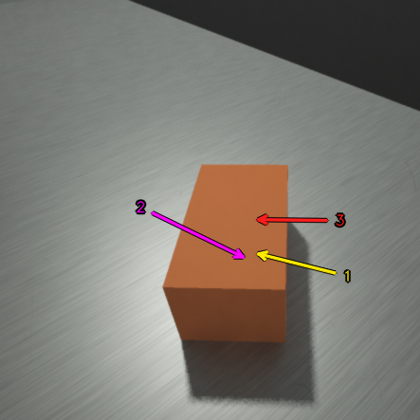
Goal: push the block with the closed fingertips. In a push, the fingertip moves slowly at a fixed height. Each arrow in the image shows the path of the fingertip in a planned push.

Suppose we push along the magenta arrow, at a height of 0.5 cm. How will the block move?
It slides, and turns clockwise by about 25° (seen from above).
